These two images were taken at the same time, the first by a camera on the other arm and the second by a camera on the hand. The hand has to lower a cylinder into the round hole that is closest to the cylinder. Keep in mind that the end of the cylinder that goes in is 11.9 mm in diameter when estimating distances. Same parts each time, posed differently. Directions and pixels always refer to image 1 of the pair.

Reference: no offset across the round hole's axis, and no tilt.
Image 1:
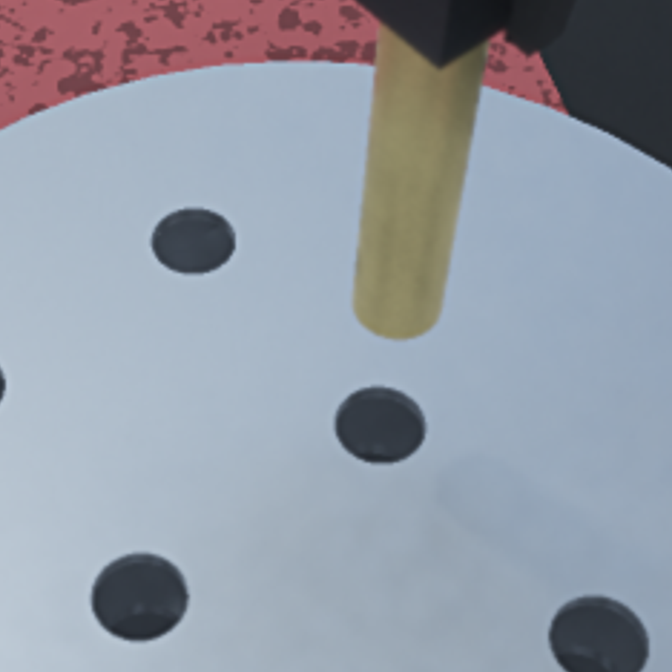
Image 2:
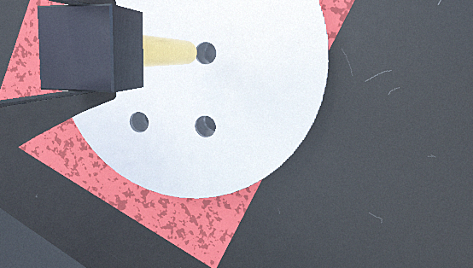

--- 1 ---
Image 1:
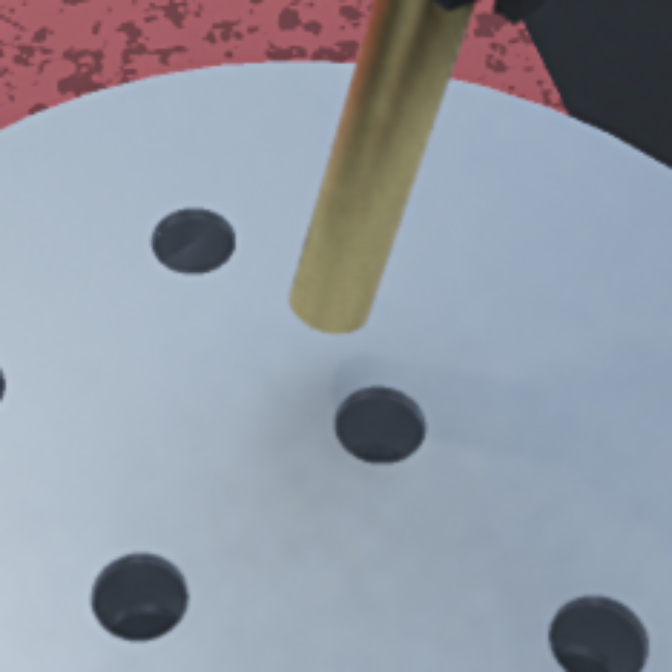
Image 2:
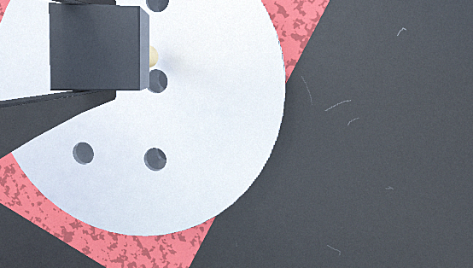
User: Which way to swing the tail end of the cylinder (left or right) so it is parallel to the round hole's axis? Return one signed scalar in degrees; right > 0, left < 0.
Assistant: -9
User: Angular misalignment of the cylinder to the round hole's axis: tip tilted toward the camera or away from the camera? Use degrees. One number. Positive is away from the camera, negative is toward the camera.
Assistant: -13
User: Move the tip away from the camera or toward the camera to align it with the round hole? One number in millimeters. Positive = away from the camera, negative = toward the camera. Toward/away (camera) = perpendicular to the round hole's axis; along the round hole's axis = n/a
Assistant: -9.6
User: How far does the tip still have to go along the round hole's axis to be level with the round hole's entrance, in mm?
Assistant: 12.6 mm

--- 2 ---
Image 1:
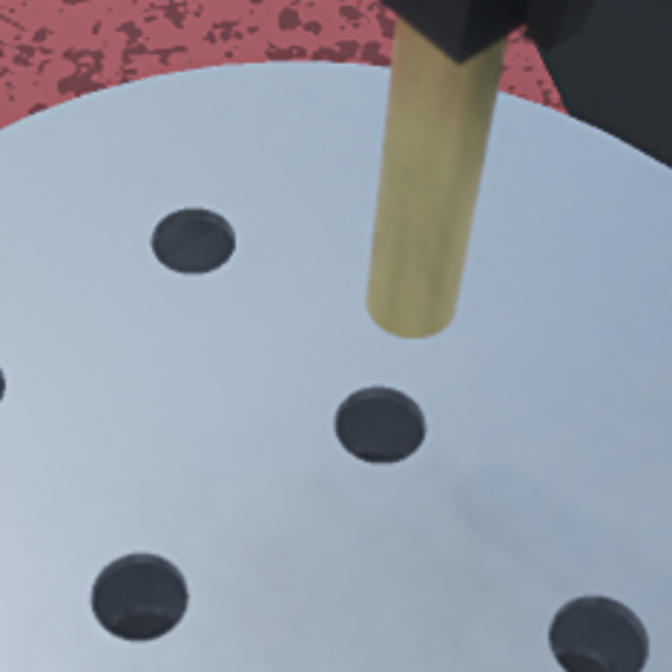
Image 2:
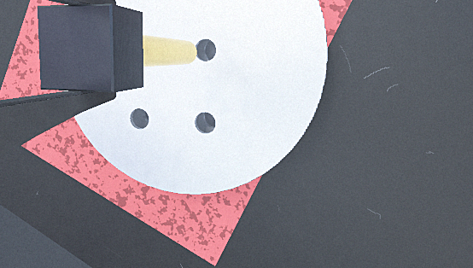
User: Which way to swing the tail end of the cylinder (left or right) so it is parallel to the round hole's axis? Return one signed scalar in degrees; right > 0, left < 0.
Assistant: 0
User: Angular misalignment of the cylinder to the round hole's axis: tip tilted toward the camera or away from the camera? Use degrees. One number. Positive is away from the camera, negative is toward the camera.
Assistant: 0
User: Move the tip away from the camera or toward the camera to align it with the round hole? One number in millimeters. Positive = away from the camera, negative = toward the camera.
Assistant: 0.7
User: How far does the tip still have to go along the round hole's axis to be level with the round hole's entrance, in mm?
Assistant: 29.7 mm

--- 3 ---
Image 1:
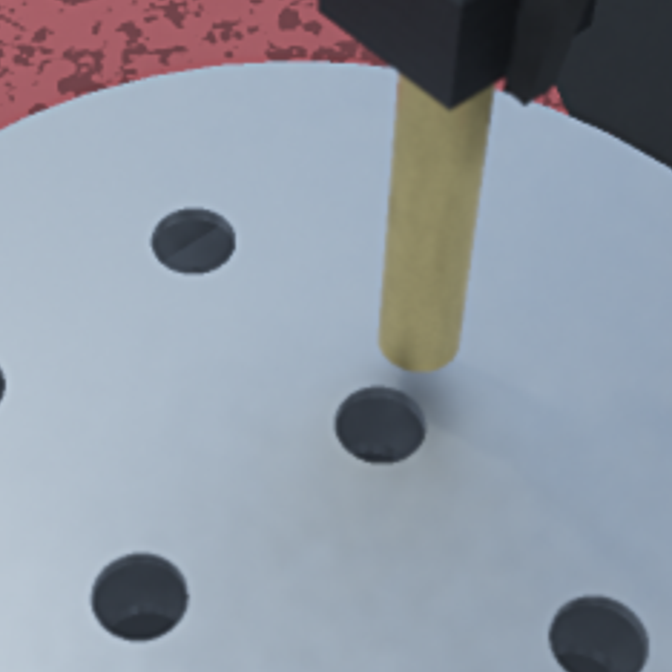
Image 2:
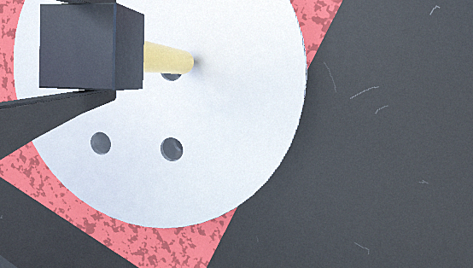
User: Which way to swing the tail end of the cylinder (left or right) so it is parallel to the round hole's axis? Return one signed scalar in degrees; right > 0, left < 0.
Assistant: 2
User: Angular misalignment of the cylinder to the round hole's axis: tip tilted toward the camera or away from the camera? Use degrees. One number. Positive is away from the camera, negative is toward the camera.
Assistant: -4
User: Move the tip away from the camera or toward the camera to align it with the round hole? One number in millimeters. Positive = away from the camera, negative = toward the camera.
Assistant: -9.9
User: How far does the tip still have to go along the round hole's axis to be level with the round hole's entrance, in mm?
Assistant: 6.5 mm

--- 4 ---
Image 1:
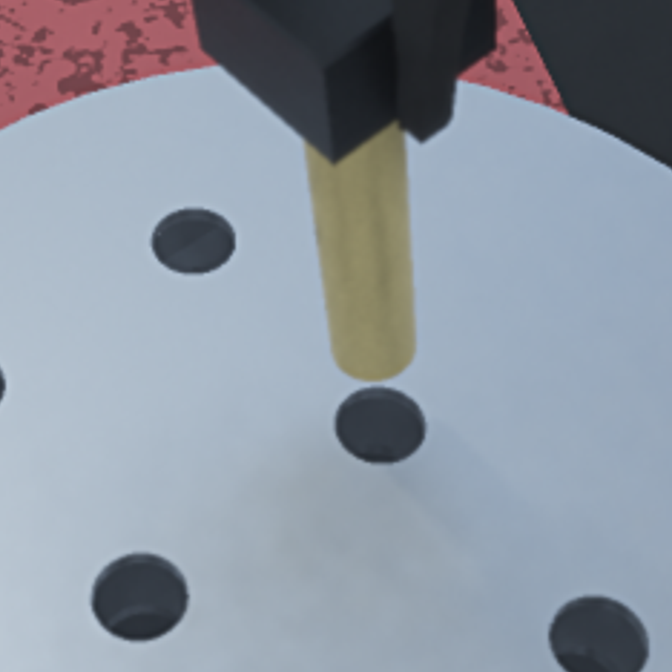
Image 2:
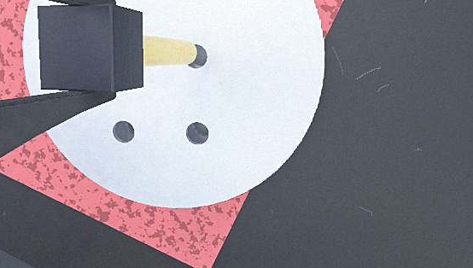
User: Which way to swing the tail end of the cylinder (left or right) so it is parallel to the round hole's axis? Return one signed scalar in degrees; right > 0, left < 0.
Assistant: 7
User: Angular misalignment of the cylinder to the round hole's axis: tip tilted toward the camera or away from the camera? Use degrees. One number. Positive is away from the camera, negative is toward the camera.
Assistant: 3
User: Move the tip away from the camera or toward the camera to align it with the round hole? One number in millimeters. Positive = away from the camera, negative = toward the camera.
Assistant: -1.6
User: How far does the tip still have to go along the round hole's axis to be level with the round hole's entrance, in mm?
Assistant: 15.8 mm
